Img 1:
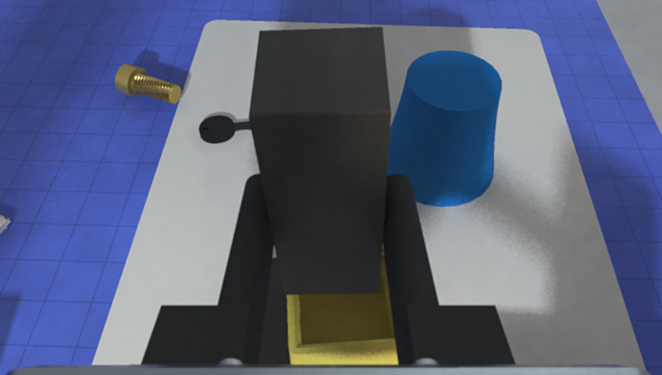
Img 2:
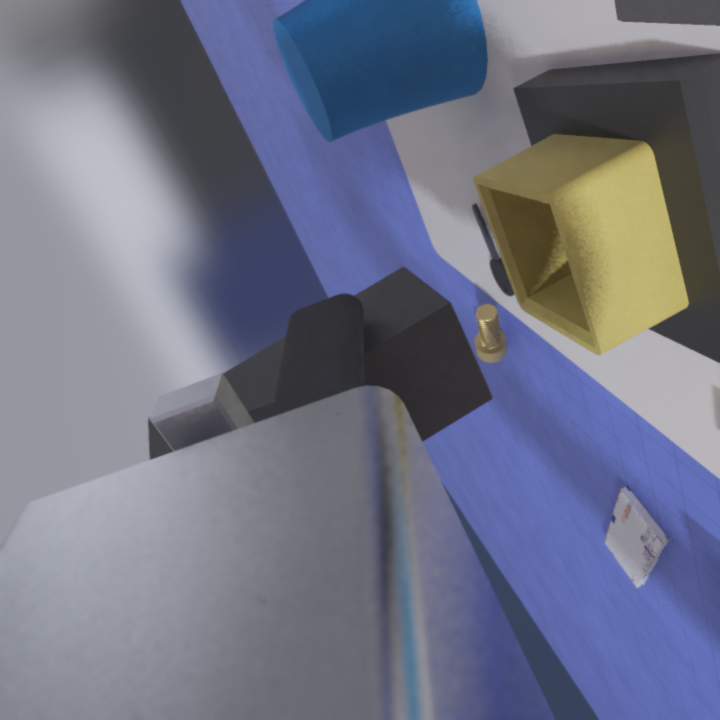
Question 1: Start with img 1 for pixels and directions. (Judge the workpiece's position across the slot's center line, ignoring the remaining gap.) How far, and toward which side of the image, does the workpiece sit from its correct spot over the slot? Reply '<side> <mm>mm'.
left 5.8mm
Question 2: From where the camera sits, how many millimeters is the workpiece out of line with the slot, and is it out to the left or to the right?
5.8 mm, to the left
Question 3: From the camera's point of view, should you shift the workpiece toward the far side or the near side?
The far side
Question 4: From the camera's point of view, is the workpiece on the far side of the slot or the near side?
The near side
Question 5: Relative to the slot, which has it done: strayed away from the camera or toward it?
toward
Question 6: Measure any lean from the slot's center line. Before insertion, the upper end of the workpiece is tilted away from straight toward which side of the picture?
Left
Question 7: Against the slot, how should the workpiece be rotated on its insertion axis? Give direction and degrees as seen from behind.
Anticlockwise 4°
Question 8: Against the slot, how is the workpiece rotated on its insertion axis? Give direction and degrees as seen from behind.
Clockwise 4°
